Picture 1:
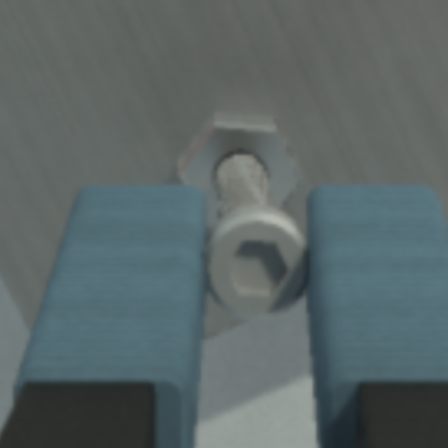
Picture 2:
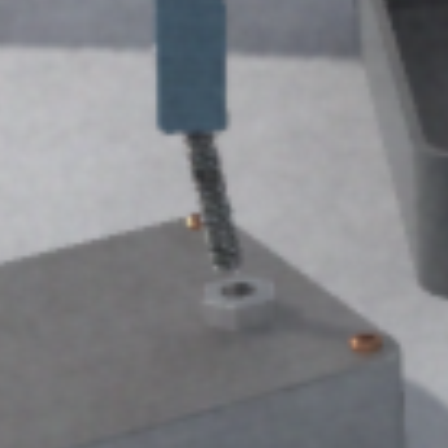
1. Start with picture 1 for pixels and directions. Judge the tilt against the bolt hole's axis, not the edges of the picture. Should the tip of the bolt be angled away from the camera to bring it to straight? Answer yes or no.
no

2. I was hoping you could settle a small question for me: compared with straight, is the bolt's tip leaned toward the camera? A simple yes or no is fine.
No

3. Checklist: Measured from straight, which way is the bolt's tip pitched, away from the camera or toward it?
The tip is pitched 8° away from the camera.

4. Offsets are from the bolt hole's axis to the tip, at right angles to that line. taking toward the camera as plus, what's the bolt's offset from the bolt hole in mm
+1.1 mm

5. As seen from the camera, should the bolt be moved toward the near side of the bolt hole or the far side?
far
